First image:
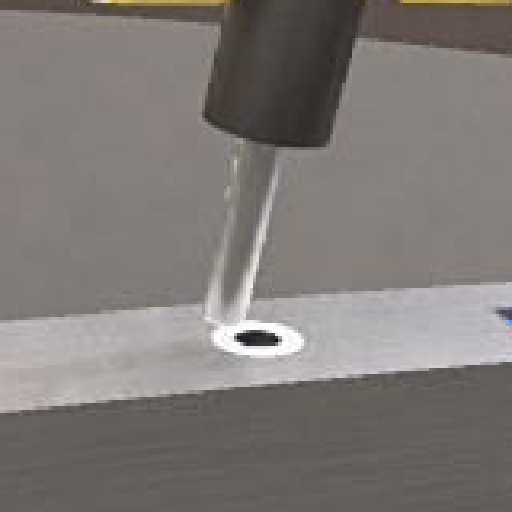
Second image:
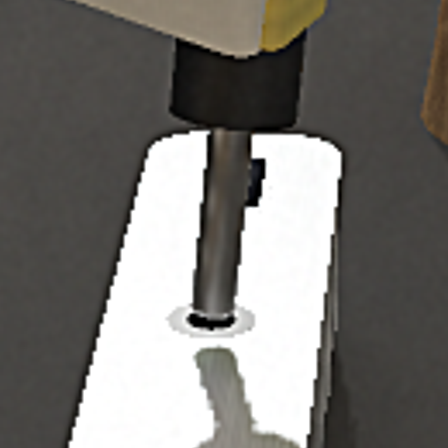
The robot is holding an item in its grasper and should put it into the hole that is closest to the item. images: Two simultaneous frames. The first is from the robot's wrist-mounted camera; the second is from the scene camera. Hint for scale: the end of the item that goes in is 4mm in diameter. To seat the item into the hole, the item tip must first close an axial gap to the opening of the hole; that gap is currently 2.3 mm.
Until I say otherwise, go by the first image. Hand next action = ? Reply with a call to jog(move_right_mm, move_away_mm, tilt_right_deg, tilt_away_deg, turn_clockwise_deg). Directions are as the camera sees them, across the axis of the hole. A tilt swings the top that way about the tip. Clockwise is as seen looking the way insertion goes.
jog(3.3, 1.6, -9, 1, 0)
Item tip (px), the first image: [221, 319]
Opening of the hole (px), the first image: [257, 339]
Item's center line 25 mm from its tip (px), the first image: [284, 48]
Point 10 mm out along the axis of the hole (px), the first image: [263, 233]
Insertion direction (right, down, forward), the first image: [-0.08, 0.88, 0.48]
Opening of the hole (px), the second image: [211, 319]
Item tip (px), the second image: [212, 314]
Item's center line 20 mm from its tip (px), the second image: [235, 92]
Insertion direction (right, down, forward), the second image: [0.03, 0.89, 0.45]
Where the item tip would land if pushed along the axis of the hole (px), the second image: [211, 337]
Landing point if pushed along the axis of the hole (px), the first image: [220, 343]

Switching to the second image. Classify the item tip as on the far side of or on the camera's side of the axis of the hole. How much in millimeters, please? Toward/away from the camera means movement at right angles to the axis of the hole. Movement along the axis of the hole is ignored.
Camera's side, 3.7 mm

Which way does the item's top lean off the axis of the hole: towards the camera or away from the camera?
Away
